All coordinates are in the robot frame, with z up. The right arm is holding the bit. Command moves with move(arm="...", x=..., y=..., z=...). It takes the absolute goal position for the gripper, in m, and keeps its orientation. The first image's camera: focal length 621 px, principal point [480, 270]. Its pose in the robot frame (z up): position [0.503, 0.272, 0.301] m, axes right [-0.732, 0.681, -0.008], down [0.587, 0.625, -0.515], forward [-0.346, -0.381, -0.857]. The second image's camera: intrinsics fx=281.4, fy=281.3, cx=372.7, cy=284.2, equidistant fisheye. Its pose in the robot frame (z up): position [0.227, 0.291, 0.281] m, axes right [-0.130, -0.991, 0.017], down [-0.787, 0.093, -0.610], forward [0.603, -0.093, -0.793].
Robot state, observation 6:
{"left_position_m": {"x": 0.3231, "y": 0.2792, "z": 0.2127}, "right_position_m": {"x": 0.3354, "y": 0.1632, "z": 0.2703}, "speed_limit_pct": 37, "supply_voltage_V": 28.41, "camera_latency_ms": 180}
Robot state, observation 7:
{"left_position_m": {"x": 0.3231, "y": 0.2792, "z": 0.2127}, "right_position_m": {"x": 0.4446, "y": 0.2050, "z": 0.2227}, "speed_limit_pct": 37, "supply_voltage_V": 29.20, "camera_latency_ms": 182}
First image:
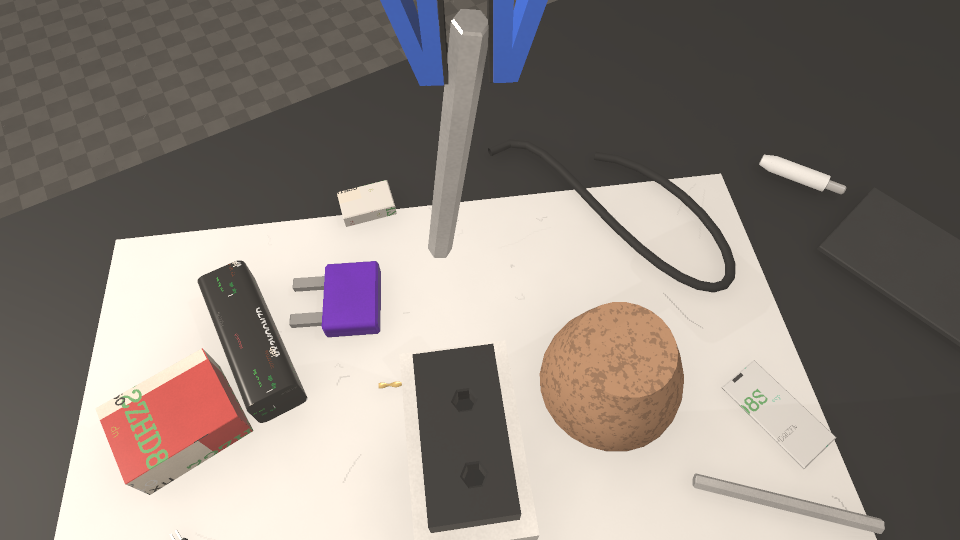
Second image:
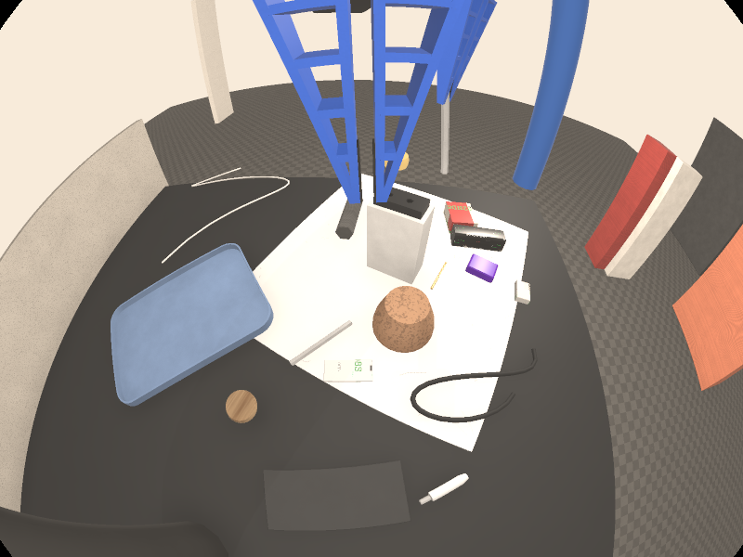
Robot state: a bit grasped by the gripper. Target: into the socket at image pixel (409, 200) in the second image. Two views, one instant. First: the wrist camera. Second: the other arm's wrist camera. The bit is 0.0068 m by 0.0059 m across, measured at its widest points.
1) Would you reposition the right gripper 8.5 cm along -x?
move(arm="right", x=0.3596, y=0.2050, z=0.2227)
